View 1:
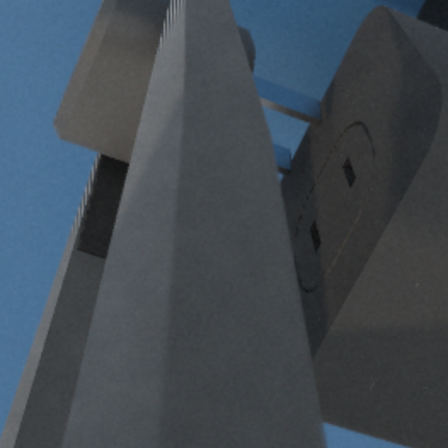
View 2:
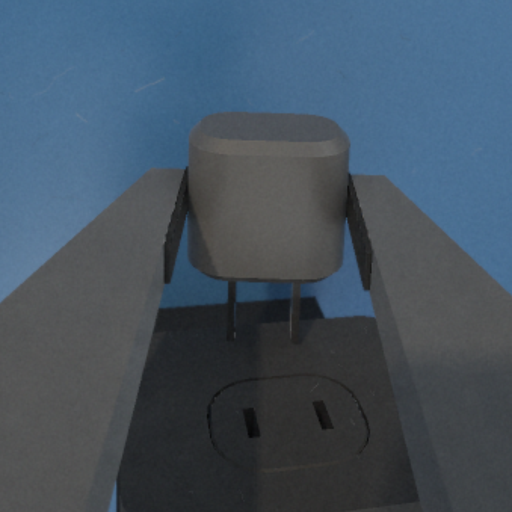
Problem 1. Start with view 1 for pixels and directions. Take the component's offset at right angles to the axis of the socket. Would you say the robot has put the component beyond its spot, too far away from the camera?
Yes

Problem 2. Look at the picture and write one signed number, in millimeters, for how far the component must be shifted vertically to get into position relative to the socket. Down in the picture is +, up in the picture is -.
+9 mm
